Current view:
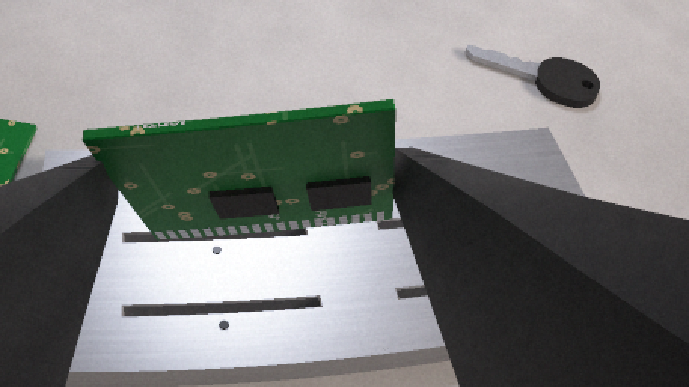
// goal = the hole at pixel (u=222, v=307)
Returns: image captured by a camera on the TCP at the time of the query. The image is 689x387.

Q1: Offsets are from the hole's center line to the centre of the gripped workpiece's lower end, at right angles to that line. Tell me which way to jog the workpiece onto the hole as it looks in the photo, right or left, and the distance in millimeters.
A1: Left, 8 millimeters
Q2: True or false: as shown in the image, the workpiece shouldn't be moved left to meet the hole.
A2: False
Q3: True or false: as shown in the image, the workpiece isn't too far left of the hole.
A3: True
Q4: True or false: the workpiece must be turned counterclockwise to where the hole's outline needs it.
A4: True
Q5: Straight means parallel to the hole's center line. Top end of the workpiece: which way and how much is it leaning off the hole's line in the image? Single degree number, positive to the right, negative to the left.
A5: -10°
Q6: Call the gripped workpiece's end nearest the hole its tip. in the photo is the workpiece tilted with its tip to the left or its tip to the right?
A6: right
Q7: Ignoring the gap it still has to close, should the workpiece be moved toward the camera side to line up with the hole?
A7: No
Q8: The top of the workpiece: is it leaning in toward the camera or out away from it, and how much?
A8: In toward the camera, 18 degrees
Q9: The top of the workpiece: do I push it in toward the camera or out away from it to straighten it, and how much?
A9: Out away from the camera, 18 degrees
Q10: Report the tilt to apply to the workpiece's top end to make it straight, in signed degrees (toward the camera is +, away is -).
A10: -18°
